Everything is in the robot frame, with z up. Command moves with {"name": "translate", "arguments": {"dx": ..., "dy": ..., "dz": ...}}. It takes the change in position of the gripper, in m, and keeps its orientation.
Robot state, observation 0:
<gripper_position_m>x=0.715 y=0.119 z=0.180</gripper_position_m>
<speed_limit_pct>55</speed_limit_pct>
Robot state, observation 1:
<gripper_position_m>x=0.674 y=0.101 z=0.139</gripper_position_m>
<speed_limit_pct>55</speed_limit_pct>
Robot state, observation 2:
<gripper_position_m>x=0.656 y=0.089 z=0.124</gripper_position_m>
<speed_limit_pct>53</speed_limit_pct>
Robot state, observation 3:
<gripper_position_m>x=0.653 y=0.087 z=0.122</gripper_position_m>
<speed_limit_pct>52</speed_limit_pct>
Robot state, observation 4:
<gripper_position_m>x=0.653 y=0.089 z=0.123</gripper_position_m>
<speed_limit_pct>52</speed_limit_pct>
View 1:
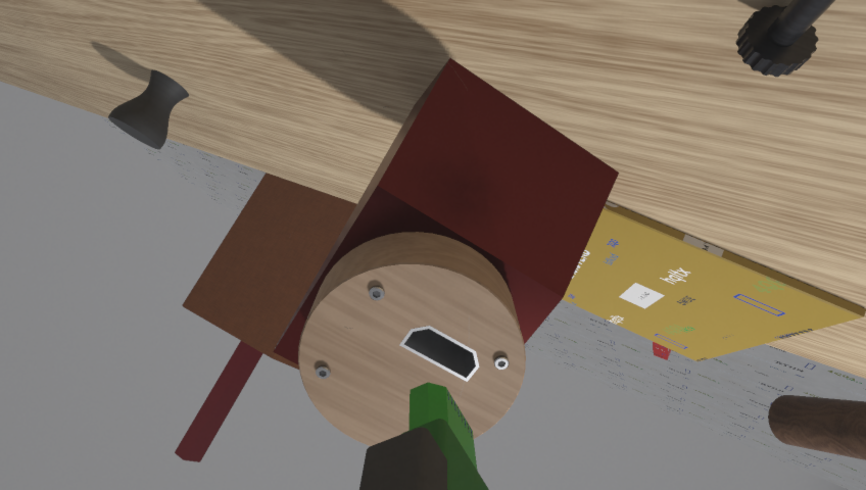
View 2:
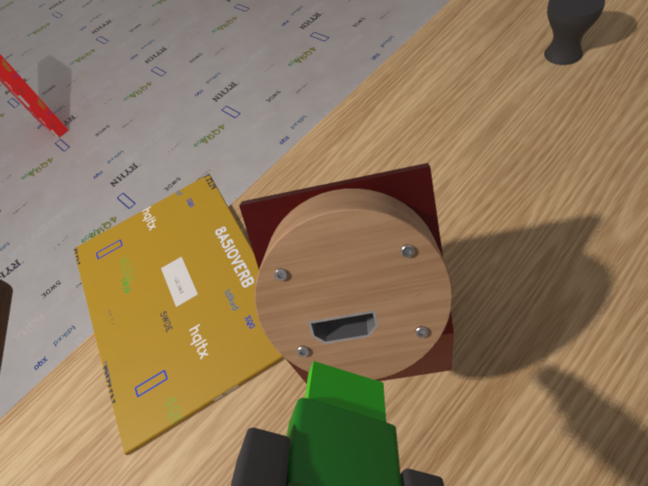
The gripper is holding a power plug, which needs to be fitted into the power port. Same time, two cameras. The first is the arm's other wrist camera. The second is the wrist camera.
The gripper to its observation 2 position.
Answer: {"name": "translate", "arguments": {"dx": 0.003, "dy": 0.000, "dz": 0.001}}
